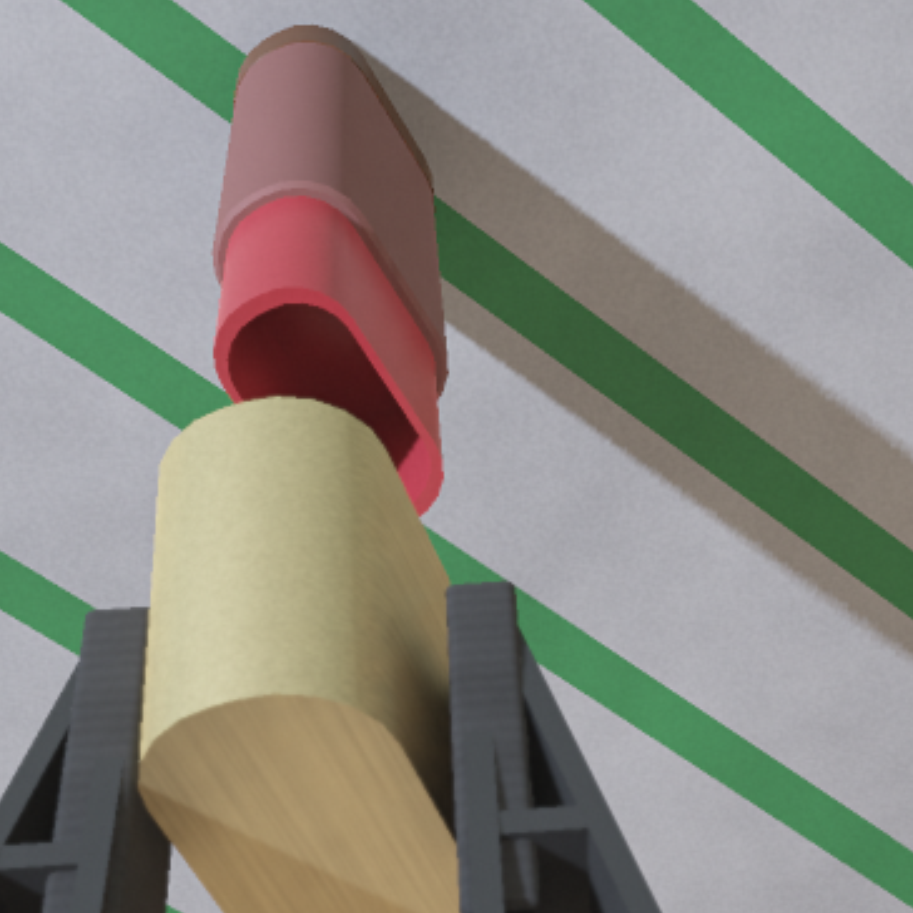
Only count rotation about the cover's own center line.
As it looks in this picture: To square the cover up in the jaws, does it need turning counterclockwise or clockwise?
clockwise
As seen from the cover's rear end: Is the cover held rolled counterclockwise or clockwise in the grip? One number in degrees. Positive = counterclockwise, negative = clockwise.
+15
